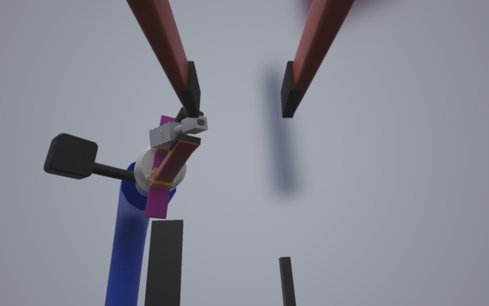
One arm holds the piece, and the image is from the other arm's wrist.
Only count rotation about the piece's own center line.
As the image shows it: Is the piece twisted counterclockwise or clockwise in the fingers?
counterclockwise

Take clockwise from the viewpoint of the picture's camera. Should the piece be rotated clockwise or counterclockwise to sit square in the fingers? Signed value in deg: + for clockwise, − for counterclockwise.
16

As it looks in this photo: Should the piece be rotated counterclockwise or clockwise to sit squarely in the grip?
clockwise

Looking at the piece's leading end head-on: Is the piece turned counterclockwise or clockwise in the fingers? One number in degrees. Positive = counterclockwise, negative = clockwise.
16
